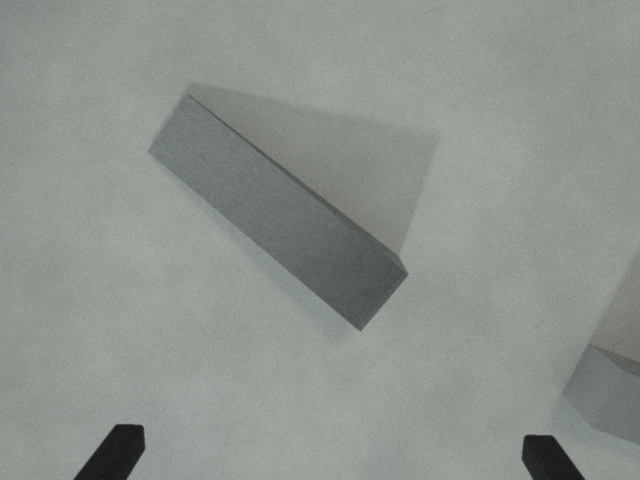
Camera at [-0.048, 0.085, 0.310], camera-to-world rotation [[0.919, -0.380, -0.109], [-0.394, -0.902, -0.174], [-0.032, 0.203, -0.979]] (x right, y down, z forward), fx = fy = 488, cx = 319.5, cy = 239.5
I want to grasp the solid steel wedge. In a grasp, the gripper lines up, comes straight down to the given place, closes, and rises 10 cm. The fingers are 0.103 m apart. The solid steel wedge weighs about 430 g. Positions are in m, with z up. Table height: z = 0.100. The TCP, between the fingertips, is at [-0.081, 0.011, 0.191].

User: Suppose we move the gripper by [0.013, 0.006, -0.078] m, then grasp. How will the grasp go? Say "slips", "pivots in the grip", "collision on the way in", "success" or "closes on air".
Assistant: slips

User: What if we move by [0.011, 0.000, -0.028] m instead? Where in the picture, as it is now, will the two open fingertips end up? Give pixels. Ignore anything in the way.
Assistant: [207, 375] and [523, 382]

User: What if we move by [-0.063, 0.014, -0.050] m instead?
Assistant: [35, 383] and [301, 390]

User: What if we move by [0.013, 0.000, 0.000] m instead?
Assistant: [185, 422] and [566, 431]

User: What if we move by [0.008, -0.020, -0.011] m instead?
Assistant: [211, 462] and [554, 471]
